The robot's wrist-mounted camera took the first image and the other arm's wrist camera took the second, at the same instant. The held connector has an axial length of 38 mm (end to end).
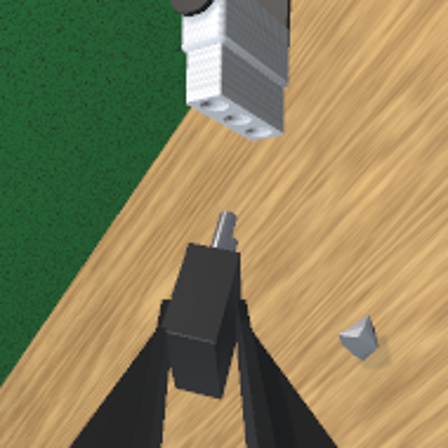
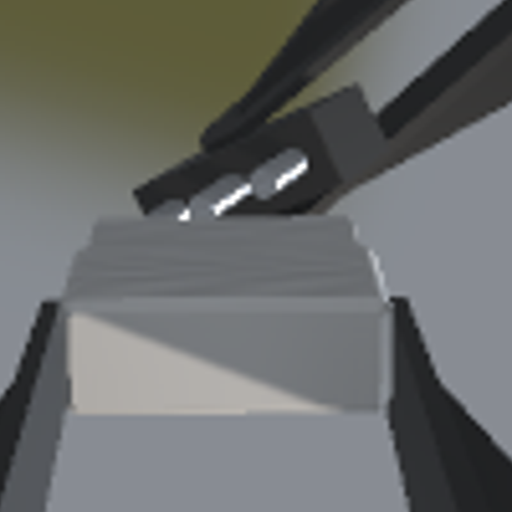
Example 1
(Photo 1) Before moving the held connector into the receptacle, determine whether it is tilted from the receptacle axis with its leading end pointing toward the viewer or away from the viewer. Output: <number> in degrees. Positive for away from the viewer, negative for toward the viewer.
20
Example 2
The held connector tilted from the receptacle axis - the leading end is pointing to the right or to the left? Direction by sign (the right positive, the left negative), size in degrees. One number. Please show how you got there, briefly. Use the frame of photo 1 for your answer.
Leading end at (229, 240)
30 mm back along its center line: (201, 339)
If it were straight, that would be at (228, 352)
The difference has a component of 25.9 px to the left
At about 3.87 px/mm, that's 25.9 / 3.87 = 6.7 mm
Its tail end leans asin(6.7 / 30) = 13° that way, so its leading end points to the right
So: 13
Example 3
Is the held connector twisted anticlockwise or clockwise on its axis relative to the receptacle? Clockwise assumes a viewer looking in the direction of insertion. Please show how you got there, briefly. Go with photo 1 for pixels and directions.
Across its leading end, its midline runs from (222, 239) to (237, 242)
Matched to the receptacle, that would run from (223, 241) to (236, 239)
So it's rolled about 27° clockwise
So: clockwise
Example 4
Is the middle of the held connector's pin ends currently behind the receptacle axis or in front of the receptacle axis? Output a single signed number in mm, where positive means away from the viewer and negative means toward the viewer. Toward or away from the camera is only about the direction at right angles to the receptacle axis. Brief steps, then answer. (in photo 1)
Photo 1: leading end at (229, 240), receptacle at (237, 119)
Photo 2: leading end at (200, 210), receptacle at (223, 256)
Let g be the gap along the axis, d the offset away from photo 1's camera, and s the offset to the right in photo 1
s ≈ -1.7 mm
In photo 1 it looks 33.2 mm out along the axis: 0.93 g + 0.36 d = 33.2
In photo 2 it looks -3.6 mm across the axis (right is positive): -0.85 d - 0.53 s = -3.6
Solving: g = 33.6 mm, d = 5.3 mm
So: 5.3
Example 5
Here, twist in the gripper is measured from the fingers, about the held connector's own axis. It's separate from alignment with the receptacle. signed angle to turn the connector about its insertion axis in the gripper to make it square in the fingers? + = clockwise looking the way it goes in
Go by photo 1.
+4°
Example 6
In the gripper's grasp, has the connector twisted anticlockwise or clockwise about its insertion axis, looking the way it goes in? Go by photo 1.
Anticlockwise
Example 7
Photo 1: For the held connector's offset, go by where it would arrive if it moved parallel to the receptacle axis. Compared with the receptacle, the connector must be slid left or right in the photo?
Right
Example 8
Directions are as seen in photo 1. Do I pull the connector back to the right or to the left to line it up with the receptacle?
right
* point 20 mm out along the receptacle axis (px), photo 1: (236, 188)
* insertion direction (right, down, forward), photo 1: [0.03, -0.96, 0.26]
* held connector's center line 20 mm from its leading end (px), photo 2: (249, 178)
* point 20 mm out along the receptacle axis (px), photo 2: (223, 211)
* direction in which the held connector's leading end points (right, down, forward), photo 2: [-0.41, 0.21, -0.89]
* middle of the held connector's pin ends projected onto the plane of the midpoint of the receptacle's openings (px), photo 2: (197, 285)
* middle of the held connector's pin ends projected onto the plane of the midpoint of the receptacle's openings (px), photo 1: (231, 126)
